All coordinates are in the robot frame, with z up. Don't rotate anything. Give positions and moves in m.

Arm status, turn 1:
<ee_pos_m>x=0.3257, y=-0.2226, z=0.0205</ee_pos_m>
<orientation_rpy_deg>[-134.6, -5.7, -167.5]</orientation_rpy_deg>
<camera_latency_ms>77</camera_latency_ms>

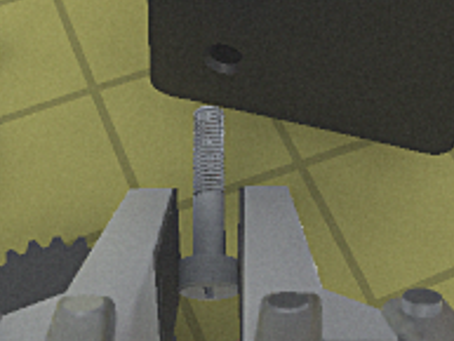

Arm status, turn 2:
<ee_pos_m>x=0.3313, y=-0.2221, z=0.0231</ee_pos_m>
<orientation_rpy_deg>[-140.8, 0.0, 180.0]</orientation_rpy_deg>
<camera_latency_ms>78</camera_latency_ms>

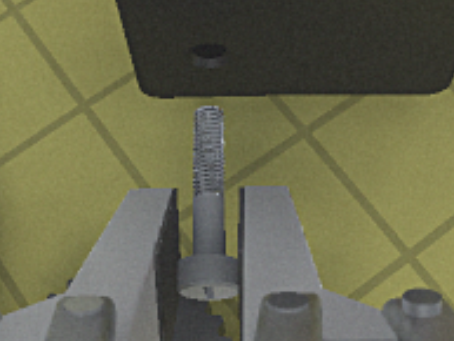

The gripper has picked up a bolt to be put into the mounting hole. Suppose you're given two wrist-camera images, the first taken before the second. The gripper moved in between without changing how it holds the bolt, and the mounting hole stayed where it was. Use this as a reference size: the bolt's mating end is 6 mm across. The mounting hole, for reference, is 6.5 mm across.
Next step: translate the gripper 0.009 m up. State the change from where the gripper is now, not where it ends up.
x=0.0000, y=0.0000, z=0.0090
